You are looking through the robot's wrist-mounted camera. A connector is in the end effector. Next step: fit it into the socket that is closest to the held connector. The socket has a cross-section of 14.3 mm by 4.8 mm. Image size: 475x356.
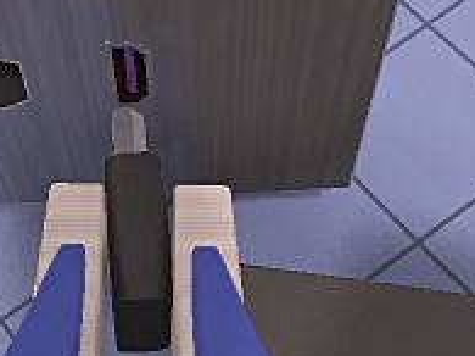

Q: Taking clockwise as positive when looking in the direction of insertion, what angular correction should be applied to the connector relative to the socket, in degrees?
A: -4°
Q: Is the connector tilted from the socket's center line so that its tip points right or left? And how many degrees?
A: left, 3°
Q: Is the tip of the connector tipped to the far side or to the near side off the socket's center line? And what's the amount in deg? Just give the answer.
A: 0°
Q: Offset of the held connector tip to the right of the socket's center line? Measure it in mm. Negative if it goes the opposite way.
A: -1
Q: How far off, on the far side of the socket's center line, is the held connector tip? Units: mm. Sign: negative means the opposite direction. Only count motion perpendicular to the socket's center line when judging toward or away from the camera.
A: -1
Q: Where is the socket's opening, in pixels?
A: (130, 76)
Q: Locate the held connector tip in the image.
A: (127, 133)
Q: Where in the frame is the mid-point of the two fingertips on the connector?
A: (139, 228)
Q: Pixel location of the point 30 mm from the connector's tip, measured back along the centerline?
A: (143, 323)
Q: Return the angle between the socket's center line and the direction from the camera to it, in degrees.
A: 54°
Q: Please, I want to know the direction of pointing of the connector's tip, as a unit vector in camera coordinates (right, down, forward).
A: [-0.05, -0.91, 0.41]
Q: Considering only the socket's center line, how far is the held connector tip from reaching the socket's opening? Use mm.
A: 11 mm
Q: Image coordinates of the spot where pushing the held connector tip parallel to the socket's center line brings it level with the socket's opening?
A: (127, 72)
